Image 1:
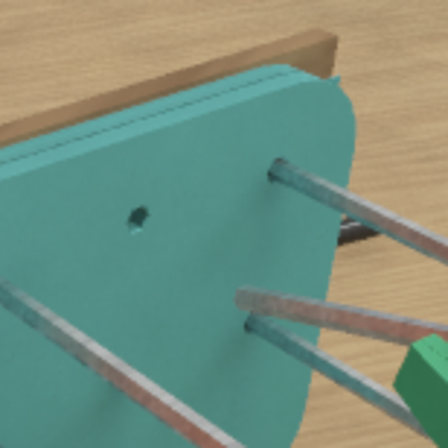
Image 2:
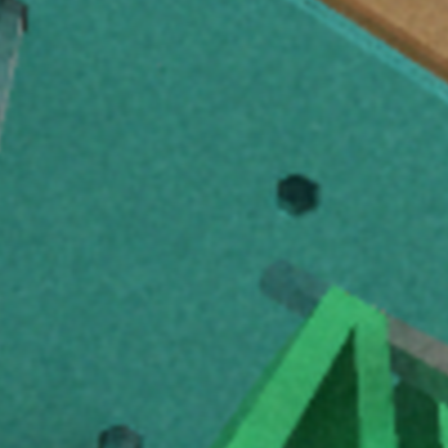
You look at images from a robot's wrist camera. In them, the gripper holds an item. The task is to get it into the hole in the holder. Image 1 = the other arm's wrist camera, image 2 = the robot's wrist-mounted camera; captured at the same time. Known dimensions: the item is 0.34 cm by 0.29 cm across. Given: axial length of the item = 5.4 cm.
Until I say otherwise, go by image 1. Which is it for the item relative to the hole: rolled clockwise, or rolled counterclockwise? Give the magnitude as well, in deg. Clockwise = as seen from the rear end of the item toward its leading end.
Can't tell exactly from this view: probably between 22.0° clockwise and 7.0° counterclockwise. I'd look again from closer, or from another side.

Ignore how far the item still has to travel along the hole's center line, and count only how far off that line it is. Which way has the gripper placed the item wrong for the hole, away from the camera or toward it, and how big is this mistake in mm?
Toward the camera, 3 mm.

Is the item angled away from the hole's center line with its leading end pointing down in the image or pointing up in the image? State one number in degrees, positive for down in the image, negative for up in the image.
14.1

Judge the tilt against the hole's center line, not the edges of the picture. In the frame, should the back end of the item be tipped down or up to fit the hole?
down

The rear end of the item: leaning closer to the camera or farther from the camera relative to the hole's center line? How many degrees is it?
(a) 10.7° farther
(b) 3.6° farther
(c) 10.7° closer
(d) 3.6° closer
c

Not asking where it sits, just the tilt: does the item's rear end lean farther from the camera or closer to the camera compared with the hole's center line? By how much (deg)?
closer, 10.7°
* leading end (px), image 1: [241, 297]
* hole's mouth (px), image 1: [137, 219]
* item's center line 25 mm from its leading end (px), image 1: [400, 330]
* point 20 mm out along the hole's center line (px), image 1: [238, 277]
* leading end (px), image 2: [279, 280]
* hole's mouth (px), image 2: [296, 196]
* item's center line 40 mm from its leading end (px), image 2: [444, 373]
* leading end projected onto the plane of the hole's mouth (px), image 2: [263, 172]
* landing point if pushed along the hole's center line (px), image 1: [119, 224]
